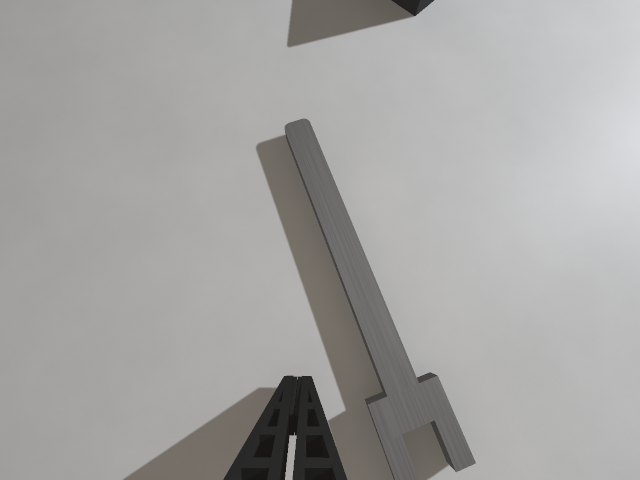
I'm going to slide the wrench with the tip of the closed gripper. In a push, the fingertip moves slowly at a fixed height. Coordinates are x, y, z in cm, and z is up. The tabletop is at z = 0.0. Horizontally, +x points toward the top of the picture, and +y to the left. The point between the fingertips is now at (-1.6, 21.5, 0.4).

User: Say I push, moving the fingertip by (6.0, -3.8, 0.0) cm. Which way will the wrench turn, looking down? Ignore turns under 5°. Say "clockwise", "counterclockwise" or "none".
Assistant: none
